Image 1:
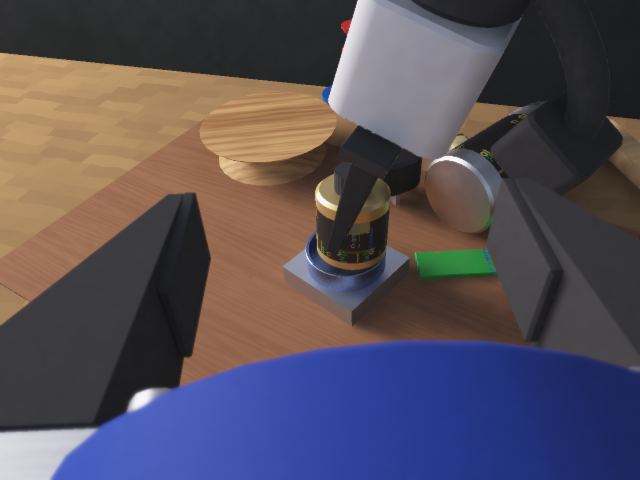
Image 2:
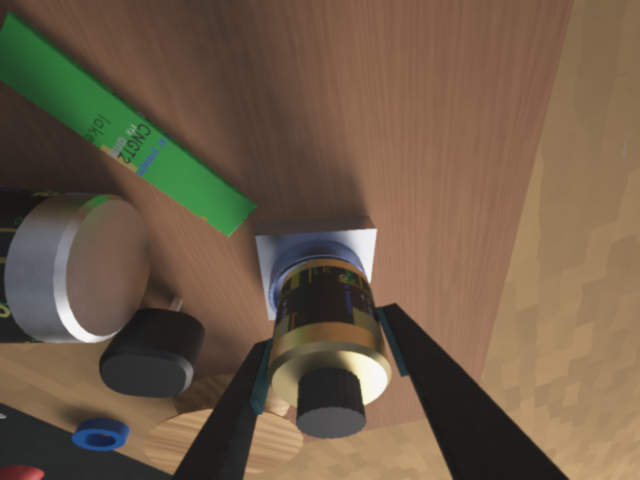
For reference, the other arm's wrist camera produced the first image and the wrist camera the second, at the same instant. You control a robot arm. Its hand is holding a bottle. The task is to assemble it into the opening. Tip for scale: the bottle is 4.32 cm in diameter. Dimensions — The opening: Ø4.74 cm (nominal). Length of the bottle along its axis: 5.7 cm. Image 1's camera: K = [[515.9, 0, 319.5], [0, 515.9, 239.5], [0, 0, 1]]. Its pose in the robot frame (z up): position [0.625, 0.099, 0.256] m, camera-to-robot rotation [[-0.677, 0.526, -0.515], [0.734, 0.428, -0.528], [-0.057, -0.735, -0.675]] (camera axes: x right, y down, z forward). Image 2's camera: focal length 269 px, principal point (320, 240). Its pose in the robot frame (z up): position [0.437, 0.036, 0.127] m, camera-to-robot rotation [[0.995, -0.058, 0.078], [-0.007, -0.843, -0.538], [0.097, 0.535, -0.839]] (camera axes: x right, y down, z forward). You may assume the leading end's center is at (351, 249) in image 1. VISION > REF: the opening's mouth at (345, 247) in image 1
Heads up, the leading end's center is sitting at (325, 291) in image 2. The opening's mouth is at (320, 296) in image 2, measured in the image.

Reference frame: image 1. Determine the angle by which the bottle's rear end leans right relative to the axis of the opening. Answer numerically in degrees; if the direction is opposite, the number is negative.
2
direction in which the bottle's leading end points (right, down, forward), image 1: [0.02, 0.79, 0.62]
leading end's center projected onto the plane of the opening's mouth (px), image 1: (351, 253)
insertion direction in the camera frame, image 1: [0.06, 0.74, 0.68]
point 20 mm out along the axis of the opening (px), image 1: (344, 223)

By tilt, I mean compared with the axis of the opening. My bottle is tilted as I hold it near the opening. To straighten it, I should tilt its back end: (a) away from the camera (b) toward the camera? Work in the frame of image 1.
b
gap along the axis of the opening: 4.0 mm
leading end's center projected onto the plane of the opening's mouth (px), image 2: (324, 286)
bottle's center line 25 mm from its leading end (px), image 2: (327, 336)

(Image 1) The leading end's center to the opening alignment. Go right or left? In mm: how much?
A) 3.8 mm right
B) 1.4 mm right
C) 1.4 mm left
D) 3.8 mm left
D

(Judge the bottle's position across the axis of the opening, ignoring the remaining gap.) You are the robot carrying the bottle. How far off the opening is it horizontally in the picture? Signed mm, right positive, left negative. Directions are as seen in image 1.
+3.8 mm
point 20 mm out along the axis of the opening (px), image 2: (324, 328)
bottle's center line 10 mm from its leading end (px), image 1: (351, 236)

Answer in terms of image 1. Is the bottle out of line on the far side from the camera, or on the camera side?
On the camera side, 6.2 mm.

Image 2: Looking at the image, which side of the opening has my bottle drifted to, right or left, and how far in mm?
Right, 2.9 mm

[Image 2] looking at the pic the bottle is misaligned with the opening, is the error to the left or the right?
to the right

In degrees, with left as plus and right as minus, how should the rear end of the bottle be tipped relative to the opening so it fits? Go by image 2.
-5°
